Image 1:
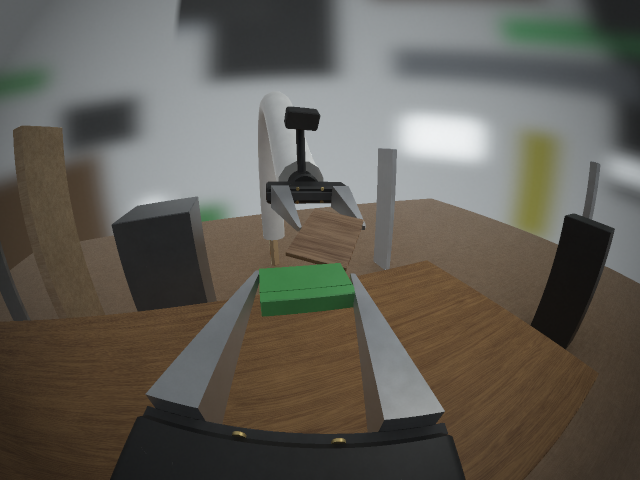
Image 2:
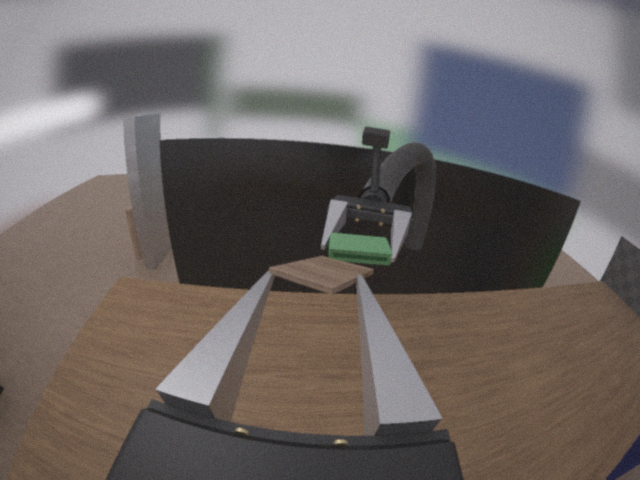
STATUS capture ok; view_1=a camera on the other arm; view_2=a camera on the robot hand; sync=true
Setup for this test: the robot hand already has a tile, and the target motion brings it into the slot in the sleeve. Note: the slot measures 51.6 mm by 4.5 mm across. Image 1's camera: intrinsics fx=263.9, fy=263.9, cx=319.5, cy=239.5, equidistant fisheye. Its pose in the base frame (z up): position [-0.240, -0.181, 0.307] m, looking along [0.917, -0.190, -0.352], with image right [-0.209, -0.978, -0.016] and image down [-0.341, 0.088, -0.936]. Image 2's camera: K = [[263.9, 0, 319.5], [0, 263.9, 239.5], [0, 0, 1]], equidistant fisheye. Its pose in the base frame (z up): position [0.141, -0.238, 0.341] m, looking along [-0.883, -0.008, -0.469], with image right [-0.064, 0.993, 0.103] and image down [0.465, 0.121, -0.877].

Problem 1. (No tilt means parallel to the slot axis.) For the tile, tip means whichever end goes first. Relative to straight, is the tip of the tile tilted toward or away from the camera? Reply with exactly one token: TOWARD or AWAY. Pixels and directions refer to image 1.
AWAY
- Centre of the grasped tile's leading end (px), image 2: (346, 264)
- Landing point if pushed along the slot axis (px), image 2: (345, 256)
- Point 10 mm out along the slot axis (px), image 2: (361, 262)
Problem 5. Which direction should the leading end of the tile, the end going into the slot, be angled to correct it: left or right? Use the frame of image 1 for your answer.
right
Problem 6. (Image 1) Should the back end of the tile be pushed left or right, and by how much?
Left, 33°
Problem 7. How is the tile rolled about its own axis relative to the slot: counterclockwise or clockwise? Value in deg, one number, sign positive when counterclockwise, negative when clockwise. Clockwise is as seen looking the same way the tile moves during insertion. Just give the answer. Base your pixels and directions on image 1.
2
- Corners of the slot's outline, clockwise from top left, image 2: (333, 252), (387, 257), (386, 261), (332, 256)
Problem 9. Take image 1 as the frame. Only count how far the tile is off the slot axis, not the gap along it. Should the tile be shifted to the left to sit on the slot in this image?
Yes
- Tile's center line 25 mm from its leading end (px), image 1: (324, 243)
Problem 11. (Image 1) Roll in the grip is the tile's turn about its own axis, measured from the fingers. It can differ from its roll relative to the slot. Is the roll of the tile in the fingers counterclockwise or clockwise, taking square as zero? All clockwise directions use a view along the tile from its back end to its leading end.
Clockwise
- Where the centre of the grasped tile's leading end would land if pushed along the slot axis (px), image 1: (319, 272)
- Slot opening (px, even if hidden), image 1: (300, 273)
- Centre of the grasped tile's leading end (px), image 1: (315, 262)
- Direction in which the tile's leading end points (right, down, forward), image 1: [-0.32, 0.59, -0.74]
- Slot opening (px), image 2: (360, 257)
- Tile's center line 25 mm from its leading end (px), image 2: (332, 269)
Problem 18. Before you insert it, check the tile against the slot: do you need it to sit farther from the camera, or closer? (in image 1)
Closer
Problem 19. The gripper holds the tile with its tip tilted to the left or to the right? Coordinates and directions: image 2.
The tip is tilted to the right.
